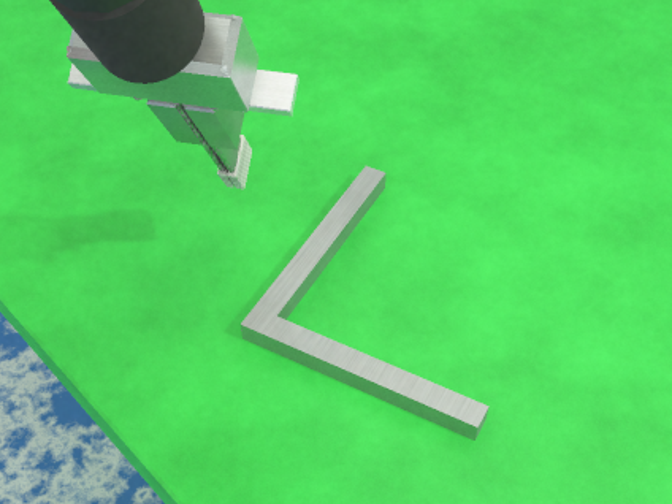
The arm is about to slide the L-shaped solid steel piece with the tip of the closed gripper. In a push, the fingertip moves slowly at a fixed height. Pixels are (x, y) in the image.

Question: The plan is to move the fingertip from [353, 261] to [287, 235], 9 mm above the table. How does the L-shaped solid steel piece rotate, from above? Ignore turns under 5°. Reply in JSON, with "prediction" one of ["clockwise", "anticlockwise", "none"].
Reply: {"prediction": "anticlockwise"}
